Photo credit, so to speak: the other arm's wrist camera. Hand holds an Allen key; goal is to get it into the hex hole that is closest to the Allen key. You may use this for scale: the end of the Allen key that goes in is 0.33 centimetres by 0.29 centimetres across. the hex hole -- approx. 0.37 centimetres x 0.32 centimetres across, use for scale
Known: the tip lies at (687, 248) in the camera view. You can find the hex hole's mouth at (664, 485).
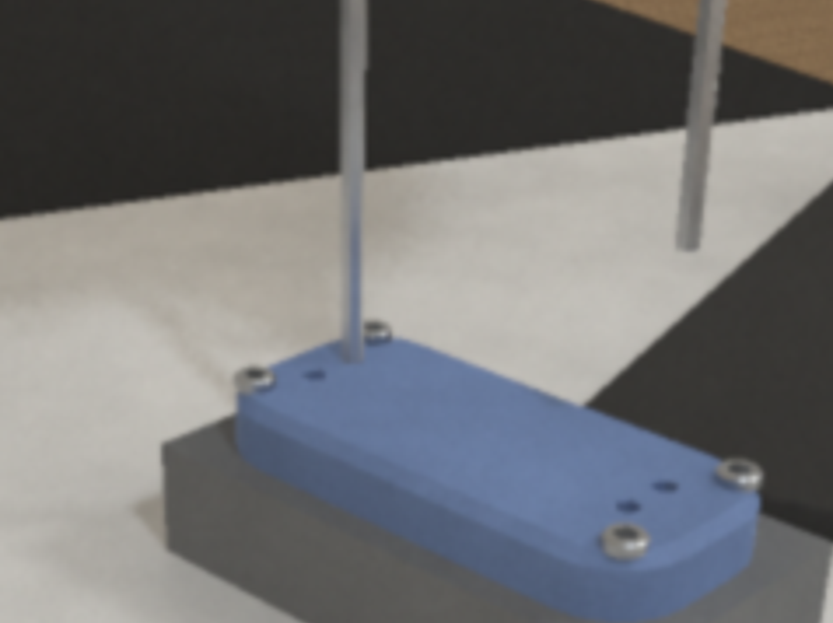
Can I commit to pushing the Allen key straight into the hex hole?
Yes. It's lined up and straight, so push it straight in.
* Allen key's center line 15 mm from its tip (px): (699, 126)
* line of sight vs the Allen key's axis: 69.9°
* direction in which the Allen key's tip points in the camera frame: [-0.01, 0.85, 0.53]
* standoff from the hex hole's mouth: 33 mm
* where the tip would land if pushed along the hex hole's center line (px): (662, 486)
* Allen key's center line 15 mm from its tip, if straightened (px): (699, 126)
